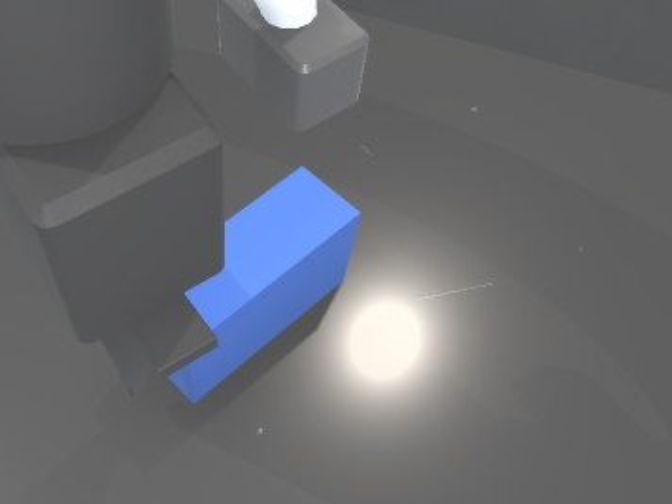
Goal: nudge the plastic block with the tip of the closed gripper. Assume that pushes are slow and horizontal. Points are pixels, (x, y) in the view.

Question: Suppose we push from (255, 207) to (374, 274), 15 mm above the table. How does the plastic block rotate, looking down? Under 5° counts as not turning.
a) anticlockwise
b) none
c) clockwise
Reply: c
